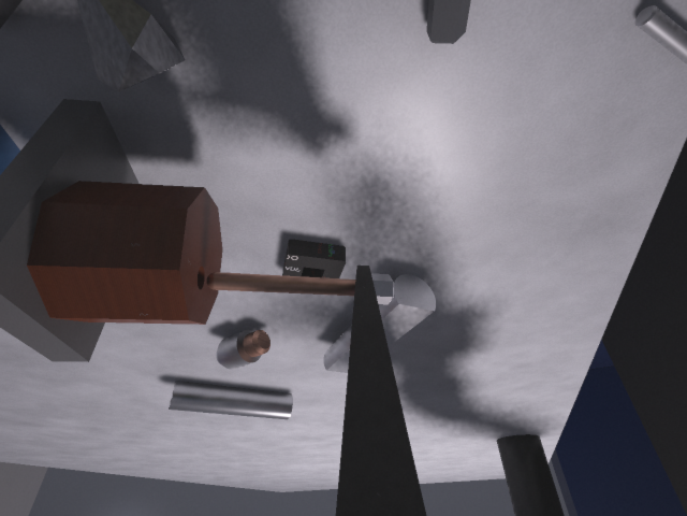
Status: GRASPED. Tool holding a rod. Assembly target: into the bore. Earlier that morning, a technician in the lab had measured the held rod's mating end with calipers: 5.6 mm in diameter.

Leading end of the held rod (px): (206,280)
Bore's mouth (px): (201,278)
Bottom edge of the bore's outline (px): (200,289)
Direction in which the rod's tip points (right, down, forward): [-0.98, -0.07, -0.21]
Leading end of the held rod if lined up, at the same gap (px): (205,278)
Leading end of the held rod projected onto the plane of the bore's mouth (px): (202,280)

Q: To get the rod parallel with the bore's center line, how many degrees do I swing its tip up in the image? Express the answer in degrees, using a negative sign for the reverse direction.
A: -1

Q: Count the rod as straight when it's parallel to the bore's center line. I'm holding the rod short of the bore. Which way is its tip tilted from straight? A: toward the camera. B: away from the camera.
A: A
